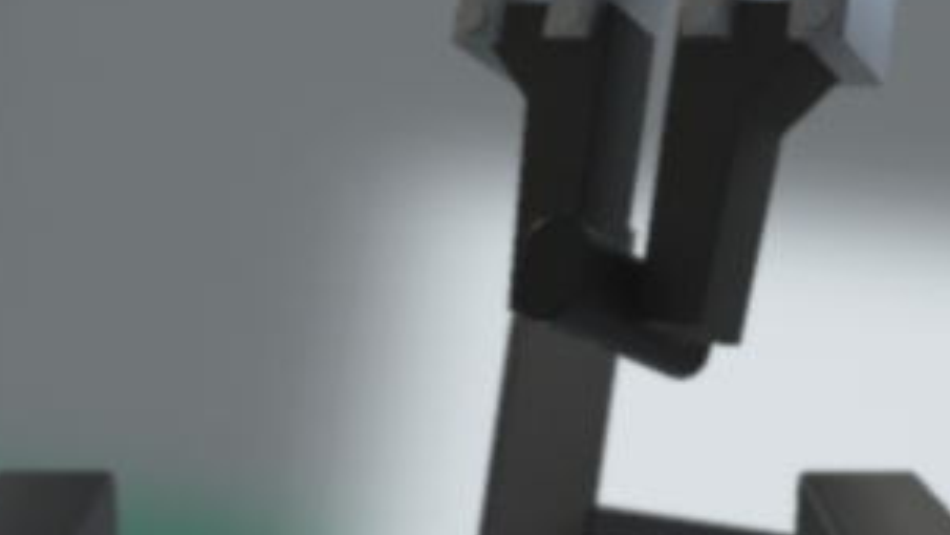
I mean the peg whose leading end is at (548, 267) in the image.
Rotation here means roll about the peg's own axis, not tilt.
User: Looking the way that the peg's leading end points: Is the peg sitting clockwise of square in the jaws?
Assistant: no
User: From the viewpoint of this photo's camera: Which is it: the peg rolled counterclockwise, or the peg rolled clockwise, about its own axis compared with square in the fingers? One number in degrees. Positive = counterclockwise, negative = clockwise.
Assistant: -9
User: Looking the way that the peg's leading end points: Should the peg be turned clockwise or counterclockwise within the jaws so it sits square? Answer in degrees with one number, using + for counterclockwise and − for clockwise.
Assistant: -9
